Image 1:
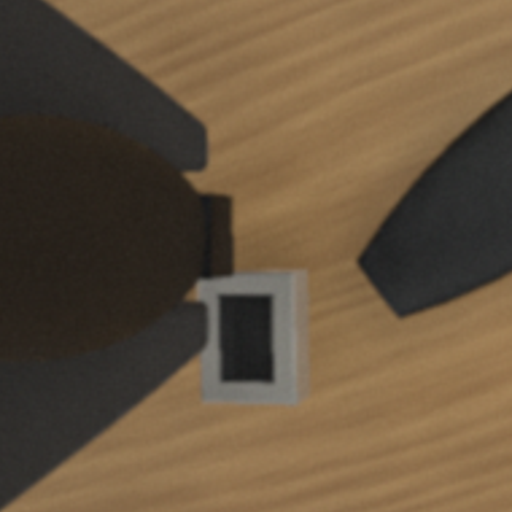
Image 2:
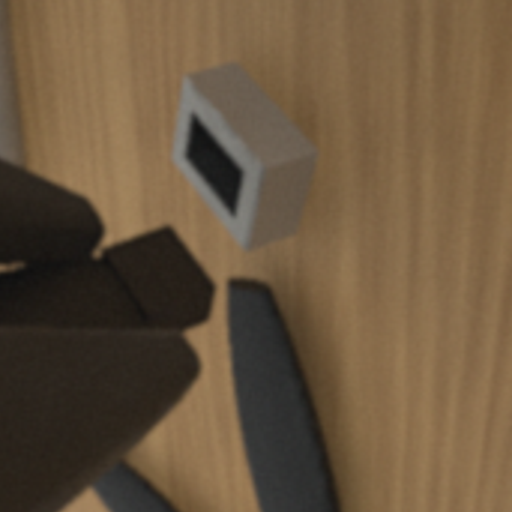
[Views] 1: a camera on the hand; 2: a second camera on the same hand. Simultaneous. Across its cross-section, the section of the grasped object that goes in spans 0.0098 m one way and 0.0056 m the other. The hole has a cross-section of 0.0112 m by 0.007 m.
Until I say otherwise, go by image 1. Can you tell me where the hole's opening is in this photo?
[245, 338]
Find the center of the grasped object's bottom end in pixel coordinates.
[213, 236]
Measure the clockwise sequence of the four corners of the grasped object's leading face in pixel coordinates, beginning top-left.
[192, 198], [233, 197], [234, 274], [193, 274]
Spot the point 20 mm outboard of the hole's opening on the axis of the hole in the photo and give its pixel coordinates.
[193, 357]
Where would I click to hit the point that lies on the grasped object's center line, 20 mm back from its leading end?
[148, 236]
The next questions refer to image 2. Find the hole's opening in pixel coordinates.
[213, 164]
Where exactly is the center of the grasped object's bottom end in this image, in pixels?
[191, 271]
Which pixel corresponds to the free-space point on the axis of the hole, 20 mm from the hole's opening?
[60, 215]
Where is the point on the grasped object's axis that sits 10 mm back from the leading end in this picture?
[108, 303]
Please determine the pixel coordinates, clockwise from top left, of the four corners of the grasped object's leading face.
[171, 225], [217, 286], [210, 318], [166, 258]
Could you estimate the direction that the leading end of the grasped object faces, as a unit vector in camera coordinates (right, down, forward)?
[0.79, -0.35, 0.51]
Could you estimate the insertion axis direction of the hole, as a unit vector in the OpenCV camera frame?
[0.79, -0.35, 0.51]
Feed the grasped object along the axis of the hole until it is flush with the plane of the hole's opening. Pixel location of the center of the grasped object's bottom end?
[277, 239]
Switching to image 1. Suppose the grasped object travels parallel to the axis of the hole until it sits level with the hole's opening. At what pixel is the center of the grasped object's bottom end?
[241, 236]
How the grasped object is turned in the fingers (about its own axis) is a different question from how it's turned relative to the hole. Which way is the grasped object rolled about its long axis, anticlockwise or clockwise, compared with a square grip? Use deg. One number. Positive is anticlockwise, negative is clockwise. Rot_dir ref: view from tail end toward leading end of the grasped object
0
